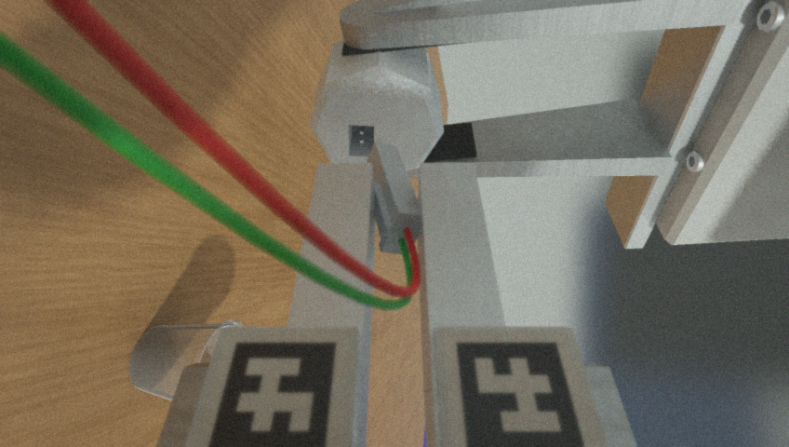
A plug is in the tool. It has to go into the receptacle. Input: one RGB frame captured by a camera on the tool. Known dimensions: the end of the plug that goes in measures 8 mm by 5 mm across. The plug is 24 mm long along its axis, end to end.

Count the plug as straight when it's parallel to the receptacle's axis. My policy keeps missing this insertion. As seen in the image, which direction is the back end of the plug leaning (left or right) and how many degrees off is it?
Right, 12 degrees
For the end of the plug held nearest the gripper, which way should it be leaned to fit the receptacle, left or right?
left
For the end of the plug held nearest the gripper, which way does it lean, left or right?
right
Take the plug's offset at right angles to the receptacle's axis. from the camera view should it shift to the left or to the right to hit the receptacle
to the left
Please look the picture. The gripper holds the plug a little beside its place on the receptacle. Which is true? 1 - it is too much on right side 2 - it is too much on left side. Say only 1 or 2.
1
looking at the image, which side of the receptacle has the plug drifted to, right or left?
right
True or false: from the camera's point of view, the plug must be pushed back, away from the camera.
True
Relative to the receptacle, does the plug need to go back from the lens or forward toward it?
Back from the lens, 1.3 mm.
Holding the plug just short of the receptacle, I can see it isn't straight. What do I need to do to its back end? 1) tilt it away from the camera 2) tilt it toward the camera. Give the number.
1
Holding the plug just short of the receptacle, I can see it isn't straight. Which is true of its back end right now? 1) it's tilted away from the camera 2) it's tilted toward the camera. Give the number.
2
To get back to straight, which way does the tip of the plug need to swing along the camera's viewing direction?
Toward the camera
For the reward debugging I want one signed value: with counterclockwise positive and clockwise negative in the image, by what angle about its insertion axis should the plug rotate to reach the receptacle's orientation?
19°
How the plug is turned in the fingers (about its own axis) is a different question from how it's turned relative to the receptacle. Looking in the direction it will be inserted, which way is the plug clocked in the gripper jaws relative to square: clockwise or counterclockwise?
Clockwise
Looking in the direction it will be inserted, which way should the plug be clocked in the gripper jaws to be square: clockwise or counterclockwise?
Counterclockwise
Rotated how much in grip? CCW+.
-21°
